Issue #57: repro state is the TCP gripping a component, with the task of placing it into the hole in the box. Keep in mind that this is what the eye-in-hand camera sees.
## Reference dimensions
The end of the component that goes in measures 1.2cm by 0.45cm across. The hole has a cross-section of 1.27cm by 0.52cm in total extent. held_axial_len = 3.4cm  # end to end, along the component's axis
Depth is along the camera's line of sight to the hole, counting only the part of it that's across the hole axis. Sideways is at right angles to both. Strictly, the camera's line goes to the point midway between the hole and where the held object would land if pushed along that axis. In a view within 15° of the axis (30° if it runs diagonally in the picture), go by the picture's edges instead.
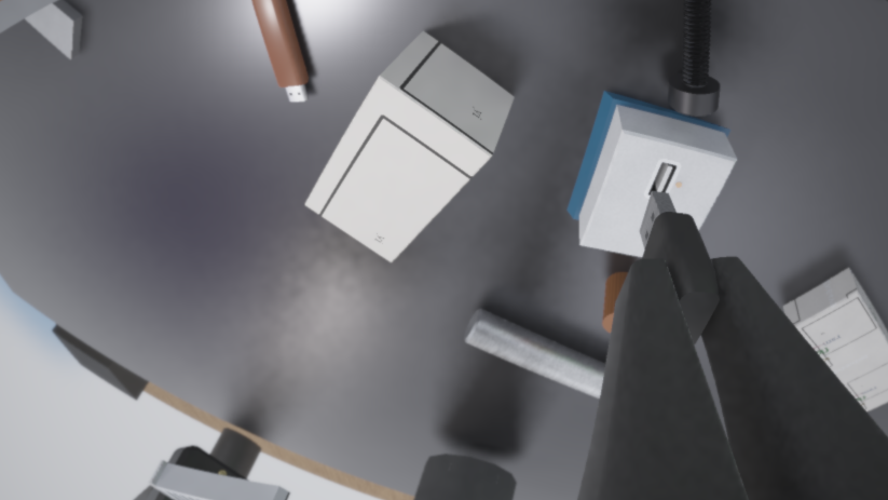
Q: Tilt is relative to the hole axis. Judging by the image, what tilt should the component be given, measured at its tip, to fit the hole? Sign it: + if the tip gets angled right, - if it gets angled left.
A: 5.3°
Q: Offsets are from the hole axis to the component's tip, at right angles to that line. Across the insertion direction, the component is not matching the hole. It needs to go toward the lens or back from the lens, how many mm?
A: Back from the lens, 13.5 mm.
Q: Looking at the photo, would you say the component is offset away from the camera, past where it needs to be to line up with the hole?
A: No
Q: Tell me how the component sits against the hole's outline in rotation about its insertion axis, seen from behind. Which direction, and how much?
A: Counterclockwise, 4.9 degrees
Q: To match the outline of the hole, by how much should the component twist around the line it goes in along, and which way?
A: Clockwise, 4.9°.
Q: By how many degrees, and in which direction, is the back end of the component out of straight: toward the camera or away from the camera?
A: 2.7°, toward the camera
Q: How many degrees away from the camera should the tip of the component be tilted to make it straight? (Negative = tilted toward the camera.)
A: -2.7°
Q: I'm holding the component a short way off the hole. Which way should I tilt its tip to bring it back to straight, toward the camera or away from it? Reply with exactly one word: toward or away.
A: toward
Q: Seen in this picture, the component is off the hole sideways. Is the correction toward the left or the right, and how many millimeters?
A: Toward the right, 4.2 mm
